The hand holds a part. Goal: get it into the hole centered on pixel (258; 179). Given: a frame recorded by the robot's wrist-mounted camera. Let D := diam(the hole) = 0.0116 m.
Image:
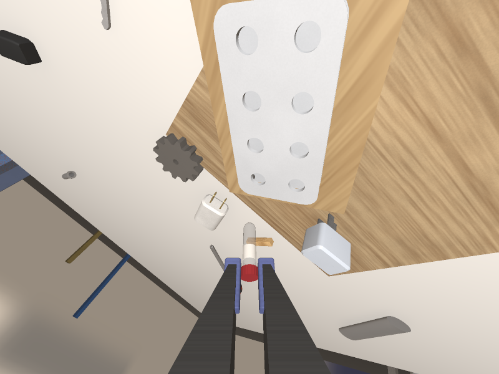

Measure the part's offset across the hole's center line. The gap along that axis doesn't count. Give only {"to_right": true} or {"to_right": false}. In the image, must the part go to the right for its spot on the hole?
{"to_right": false}
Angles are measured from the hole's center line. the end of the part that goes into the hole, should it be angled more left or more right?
right
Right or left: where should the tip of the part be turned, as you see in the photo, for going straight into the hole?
right
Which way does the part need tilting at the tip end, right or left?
Right
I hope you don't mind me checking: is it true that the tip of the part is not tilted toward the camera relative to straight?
Yes
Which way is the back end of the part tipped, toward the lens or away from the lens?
Toward the lens
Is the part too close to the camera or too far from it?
Too far
